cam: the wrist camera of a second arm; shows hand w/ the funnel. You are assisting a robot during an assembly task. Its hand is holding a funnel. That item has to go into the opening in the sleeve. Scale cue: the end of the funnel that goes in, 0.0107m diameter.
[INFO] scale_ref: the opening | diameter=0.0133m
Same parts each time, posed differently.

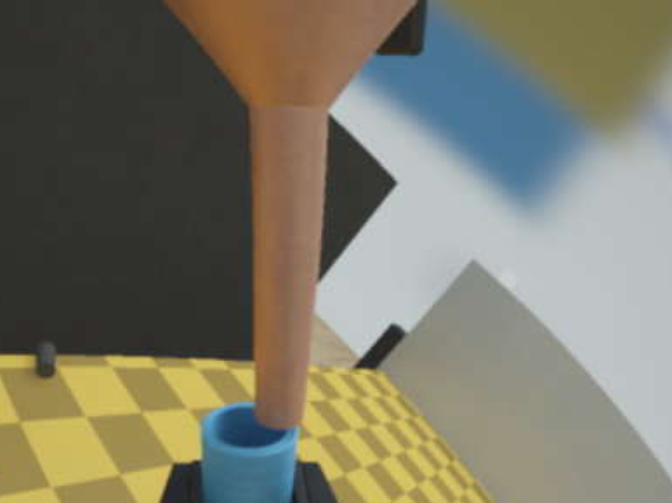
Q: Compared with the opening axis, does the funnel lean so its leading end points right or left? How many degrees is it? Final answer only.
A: 0.5° right
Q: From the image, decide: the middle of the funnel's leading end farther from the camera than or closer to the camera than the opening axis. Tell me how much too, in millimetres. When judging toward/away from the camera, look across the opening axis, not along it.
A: 1.4 mm farther
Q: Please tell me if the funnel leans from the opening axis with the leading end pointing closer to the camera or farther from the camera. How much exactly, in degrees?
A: 0.4° closer

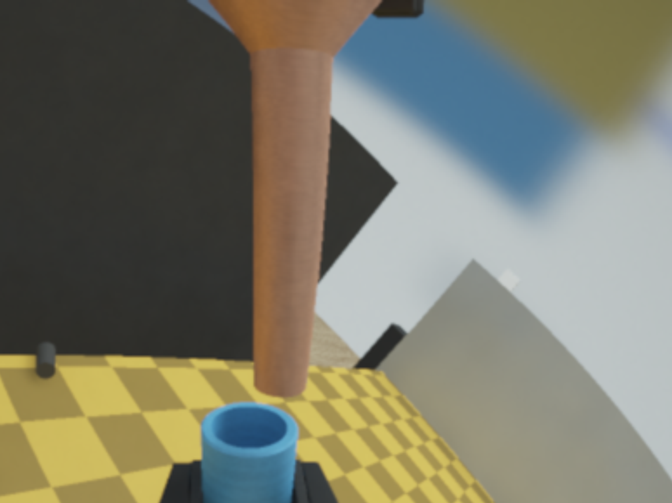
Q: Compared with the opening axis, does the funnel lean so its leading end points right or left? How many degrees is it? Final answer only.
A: 0.1° left
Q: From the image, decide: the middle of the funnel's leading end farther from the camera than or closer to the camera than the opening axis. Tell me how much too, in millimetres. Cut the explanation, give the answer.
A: 1.1 mm closer
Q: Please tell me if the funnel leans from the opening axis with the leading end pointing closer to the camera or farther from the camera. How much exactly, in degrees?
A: 0.2° closer
